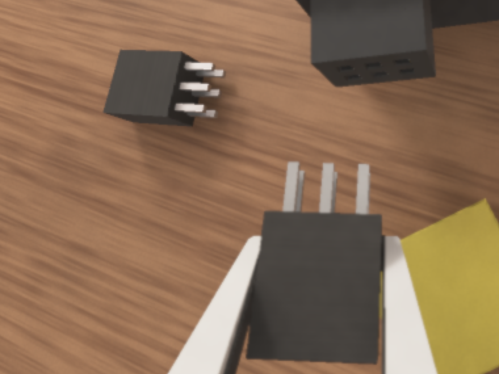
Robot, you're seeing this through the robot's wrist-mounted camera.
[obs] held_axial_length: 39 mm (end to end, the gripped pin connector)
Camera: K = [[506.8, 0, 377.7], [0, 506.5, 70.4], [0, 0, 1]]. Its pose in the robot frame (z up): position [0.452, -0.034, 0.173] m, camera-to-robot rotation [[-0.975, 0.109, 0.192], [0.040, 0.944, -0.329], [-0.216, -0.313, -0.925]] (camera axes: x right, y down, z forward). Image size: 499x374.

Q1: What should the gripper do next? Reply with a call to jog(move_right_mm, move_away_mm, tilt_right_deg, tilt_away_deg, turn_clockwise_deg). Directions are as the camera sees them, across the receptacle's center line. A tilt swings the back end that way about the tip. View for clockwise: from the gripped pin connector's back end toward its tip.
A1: jog(12.4, 13.2, 4, 6, -12)
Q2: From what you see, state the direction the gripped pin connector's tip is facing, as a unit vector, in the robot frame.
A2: [-0.05, -0.99, -0.11]
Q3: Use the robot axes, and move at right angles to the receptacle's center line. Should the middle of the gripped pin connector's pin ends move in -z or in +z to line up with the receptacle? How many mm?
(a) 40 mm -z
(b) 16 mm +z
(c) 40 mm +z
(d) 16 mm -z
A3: d
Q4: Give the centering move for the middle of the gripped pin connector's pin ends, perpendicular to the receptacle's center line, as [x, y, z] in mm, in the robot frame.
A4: [-8.7, 0.0, -15.9]
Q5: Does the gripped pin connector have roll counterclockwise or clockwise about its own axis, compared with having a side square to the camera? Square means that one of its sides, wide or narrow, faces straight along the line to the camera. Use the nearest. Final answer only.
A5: Counterclockwise
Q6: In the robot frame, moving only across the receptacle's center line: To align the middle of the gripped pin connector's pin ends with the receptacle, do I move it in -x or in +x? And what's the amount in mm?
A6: -x, 9 mm
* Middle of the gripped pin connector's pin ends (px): (330, 168)
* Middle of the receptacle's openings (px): (376, 70)
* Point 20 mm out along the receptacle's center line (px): (379, 140)
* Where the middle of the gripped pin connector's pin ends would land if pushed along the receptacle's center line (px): (329, 54)
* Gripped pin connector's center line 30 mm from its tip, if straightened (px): (332, 308)
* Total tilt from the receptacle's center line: 7 deg
